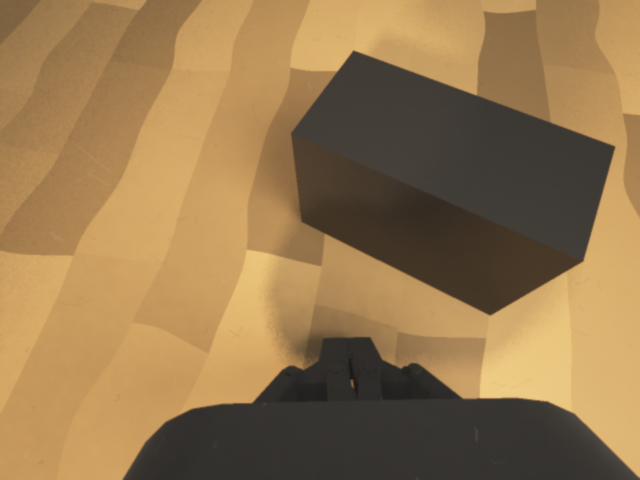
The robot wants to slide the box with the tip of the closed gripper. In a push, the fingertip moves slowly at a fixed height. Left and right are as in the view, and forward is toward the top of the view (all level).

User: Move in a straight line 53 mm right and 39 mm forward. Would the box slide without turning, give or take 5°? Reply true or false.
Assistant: false

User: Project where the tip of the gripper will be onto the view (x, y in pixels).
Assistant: [460, 260]

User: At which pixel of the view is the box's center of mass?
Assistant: [426, 192]

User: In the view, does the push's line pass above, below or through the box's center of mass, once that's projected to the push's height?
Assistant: Below it
